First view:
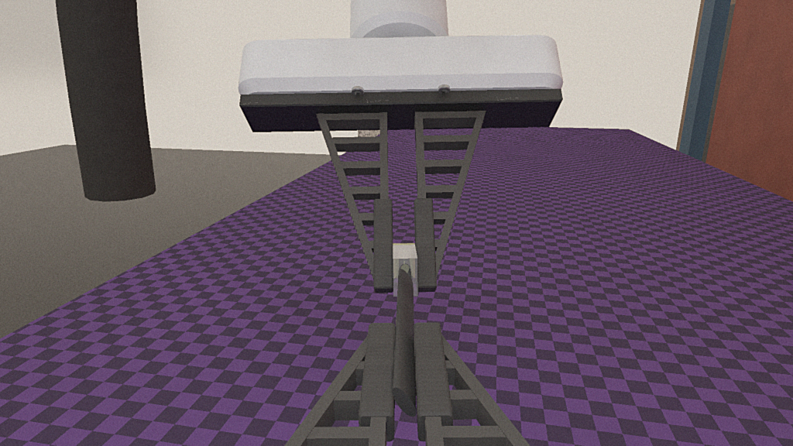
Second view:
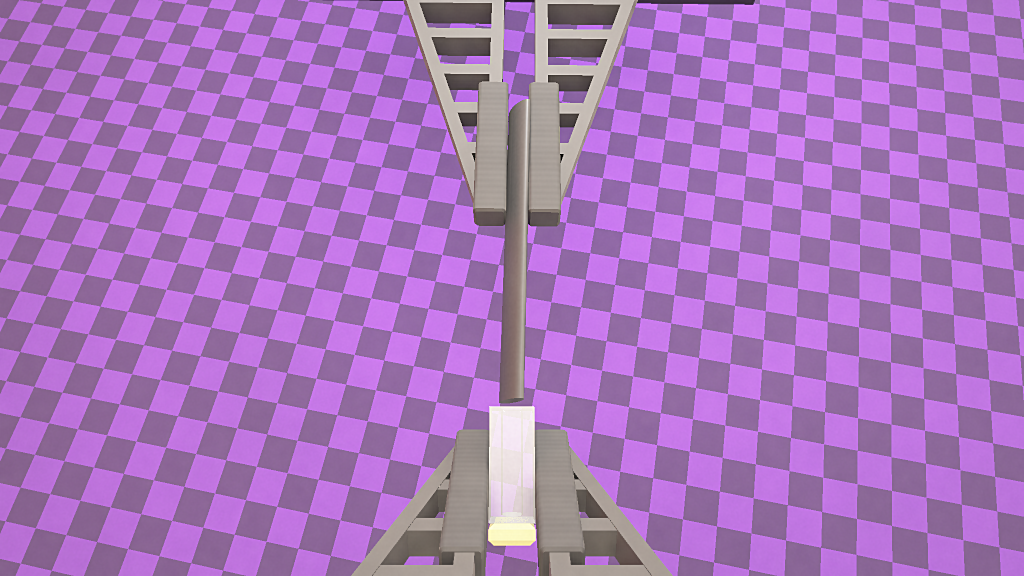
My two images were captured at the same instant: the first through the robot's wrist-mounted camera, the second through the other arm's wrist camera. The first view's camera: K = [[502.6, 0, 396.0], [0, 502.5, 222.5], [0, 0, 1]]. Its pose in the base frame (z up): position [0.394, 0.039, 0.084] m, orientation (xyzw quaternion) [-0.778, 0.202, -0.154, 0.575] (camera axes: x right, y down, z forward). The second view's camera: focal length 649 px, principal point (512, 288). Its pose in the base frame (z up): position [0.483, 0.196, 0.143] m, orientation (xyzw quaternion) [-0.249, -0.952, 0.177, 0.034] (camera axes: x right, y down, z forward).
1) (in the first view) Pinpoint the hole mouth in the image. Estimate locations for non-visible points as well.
(405, 277)
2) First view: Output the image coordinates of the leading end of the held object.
(405, 278)
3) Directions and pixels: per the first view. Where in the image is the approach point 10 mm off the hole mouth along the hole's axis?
(406, 286)
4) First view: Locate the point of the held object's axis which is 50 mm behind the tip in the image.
(404, 357)
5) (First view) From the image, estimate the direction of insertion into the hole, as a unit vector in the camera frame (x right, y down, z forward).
[0.00, -0.18, 0.98]
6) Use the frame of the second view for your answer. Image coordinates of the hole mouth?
(512, 409)
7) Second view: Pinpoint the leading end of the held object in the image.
(511, 400)
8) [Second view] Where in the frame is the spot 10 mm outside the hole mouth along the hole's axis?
(512, 357)
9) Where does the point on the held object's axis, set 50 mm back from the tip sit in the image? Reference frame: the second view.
(517, 174)
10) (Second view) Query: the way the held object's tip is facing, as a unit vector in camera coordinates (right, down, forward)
[-0.03, 0.94, -0.34]
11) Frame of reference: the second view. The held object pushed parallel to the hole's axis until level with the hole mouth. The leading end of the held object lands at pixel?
(511, 408)
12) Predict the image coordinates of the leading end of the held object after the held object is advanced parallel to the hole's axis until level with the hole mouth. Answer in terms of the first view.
(405, 277)
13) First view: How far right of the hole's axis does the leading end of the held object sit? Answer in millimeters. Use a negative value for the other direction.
0.2
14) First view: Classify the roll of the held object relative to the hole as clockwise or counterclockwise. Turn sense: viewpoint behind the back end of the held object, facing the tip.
counterclockwise
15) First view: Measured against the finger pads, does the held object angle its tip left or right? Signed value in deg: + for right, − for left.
1
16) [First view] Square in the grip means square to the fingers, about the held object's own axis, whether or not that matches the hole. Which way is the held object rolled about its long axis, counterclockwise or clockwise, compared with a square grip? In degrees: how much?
counterclockwise, 31°
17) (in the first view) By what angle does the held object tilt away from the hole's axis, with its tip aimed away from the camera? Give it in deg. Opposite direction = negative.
-6
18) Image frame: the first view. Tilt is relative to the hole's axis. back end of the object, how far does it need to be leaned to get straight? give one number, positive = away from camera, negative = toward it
-6°
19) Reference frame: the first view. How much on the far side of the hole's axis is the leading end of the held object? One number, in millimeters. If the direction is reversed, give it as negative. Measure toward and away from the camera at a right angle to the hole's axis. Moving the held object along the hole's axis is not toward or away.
-0.1
